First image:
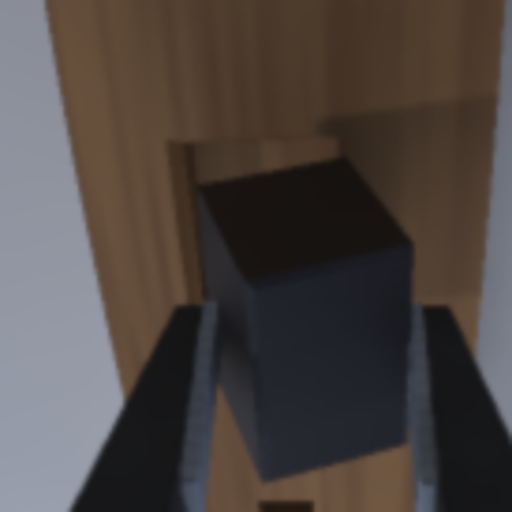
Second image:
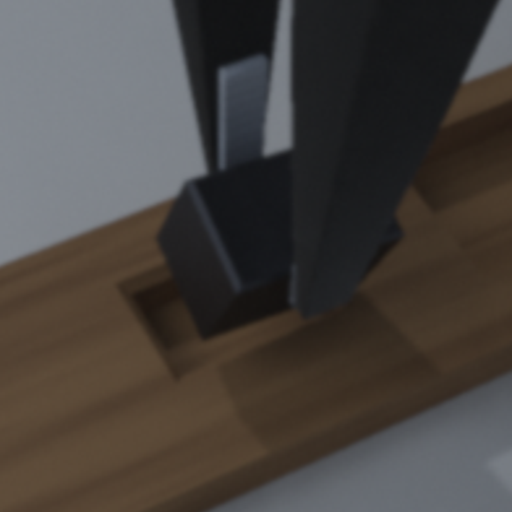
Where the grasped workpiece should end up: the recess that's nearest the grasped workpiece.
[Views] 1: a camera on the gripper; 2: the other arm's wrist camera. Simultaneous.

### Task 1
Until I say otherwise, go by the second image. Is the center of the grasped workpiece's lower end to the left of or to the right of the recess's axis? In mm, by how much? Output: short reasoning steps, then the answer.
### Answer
Leading end at (256, 264), recess at (234, 294)
Gap along the axis ≈ 9.4 mm
Pushed straight in, it lands at (255, 298)
Its miss has a component of 21.0 px right
Scale that way ≈ 5.6 px/mm
Offset = 21.0 / 5.6 = 3.8 mm
Final answer: 3.8 mm right
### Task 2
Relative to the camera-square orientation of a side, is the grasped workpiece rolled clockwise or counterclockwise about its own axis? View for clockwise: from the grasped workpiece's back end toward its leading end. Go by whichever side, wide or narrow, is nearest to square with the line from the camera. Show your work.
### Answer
Across its leading end, its midline runs from (235, 218) to (278, 311)
Square to the camera, that would run from (214, 233) to (299, 295)
So it's rolled about 32° clockwise
Final answer: Clockwise
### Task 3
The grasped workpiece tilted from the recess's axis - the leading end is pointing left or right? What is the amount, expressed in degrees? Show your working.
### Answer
Leading end at (256, 264)
10 mm back along its center line: (273, 241)
If it were straight, that would be at (258, 226)
The difference has a component of 15.5 px right
At about 6.03 px/mm, that's 15.5 / 6.03 = 2.6 mm
Its back end leans asin(2.6 / 10) = 15° that way, so its leading end points left
Final answer: 15° left
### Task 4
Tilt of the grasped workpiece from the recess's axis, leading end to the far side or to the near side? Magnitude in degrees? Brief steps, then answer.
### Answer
Leading end at (256, 264)
10 mm back along its center line: (273, 241)
If it were straight, that would be at (258, 226)
The difference has a component of 11.6 px to the near side
At about 4.65 px/mm, that's 11.6 / 4.65 = 2.5 mm
Its back end leans asin(2.5 / 10) = 14° that way, so its leading end points to the far side
Final answer: 14° to the far side
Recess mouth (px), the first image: (263, 241)
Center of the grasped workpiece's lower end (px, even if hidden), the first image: (276, 268)
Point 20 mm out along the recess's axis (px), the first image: (255, 340)
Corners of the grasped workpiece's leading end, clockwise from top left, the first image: (201, 186), (337, 159), (341, 339), (220, 367)
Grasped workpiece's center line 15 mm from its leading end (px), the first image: (312, 333)
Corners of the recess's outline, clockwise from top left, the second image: (129, 287), (283, 224), (339, 302), (182, 370)
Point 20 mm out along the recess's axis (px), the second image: (236, 220)
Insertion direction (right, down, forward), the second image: [-0.01, 0.50, 0.87]
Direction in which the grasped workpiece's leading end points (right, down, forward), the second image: [-0.26, 0.24, 0.94]
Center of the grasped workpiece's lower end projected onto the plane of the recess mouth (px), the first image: (279, 224)
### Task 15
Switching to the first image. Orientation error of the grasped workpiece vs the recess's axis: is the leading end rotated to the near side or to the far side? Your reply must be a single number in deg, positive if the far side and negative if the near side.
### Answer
8
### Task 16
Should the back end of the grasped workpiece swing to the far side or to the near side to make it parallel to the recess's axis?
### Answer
Far side
